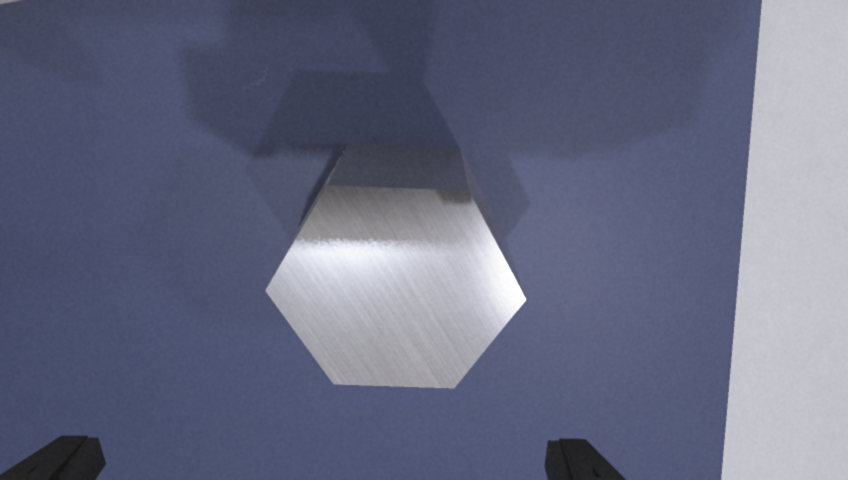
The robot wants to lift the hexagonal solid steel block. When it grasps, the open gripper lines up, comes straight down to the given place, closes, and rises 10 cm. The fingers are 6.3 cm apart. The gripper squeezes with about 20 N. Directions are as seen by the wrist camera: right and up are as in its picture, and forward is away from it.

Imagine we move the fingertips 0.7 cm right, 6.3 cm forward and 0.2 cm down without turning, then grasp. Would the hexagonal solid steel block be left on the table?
Yes.
